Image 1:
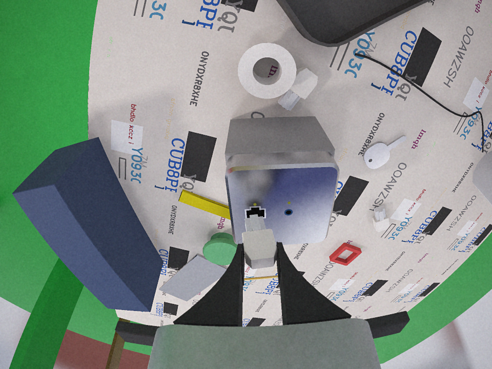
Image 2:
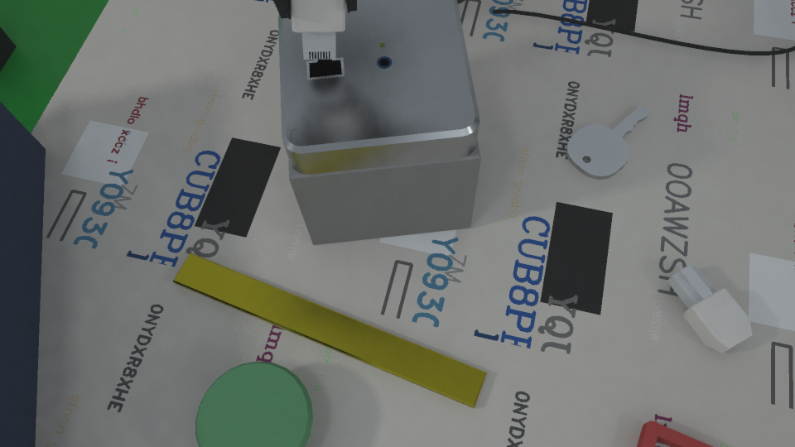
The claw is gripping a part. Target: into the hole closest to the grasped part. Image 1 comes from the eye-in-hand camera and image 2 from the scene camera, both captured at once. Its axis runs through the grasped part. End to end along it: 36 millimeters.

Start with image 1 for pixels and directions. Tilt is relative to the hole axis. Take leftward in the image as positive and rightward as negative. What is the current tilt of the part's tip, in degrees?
6.9°
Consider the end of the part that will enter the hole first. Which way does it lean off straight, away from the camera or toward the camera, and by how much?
Away from the camera, 3.9°
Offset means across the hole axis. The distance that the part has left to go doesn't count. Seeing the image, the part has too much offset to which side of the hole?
The left
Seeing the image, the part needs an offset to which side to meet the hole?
The right
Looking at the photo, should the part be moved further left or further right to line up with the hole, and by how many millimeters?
Further right, 1.1 mm
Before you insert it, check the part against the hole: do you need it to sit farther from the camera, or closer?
Farther
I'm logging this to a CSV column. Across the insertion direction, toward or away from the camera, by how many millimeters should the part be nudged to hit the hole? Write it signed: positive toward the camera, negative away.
-0.9
